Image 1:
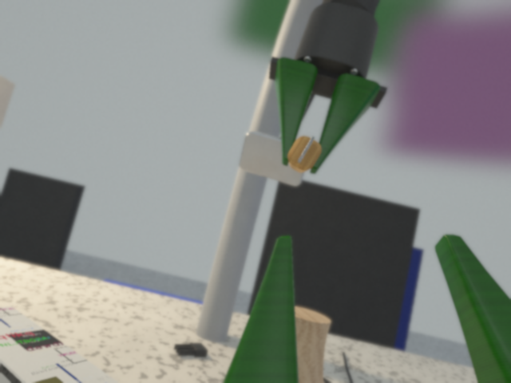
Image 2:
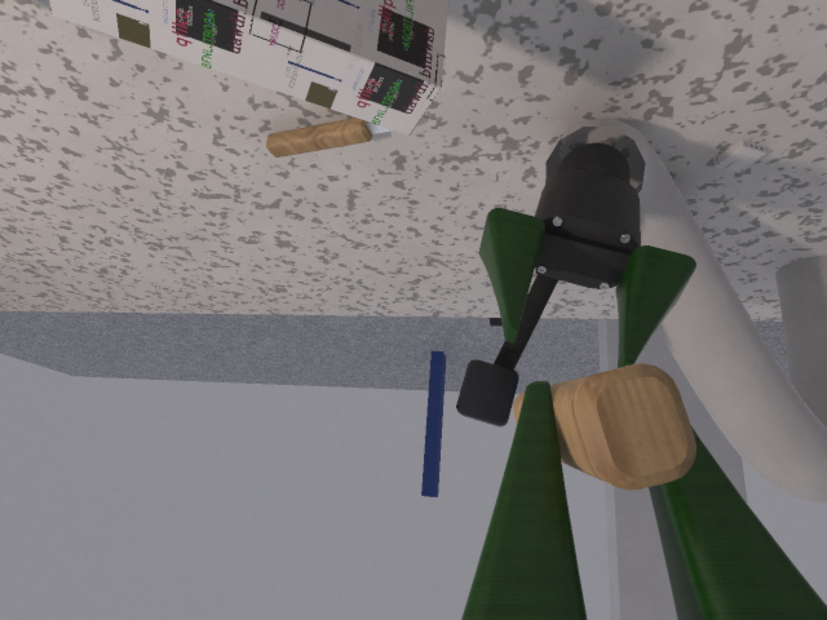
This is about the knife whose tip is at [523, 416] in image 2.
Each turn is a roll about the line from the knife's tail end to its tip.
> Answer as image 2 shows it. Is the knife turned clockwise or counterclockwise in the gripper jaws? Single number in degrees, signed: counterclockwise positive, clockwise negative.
13
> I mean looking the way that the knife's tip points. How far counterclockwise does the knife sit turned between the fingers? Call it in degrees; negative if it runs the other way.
13
